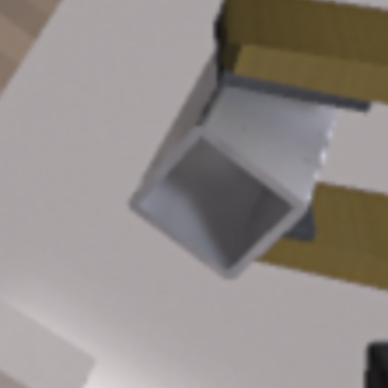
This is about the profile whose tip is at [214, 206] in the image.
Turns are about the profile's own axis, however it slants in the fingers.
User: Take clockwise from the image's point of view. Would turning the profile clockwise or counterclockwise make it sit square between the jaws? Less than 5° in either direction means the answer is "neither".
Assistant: Counterclockwise
